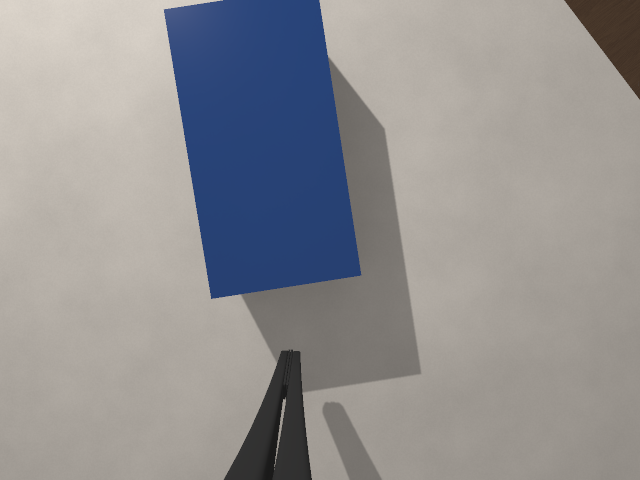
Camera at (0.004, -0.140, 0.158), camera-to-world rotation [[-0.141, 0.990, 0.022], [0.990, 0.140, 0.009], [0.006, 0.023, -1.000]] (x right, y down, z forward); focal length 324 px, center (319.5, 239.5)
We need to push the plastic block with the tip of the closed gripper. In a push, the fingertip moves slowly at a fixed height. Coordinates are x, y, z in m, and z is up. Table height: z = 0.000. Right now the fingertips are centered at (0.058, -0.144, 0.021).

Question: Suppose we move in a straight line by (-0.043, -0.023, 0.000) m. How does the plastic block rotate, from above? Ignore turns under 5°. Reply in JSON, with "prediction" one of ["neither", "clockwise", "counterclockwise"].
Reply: {"prediction": "clockwise"}
